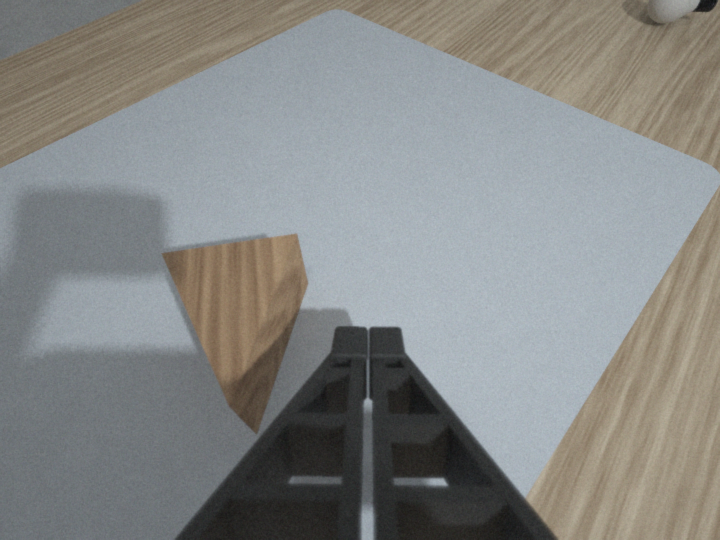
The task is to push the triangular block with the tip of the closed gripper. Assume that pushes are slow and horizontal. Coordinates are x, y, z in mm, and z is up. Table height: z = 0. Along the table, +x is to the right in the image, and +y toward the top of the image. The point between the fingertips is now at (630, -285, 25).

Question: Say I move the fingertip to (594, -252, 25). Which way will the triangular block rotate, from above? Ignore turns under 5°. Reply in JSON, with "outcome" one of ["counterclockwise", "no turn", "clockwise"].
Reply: {"outcome": "counterclockwise"}

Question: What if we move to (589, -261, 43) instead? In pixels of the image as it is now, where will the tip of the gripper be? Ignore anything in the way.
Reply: (227, 244)
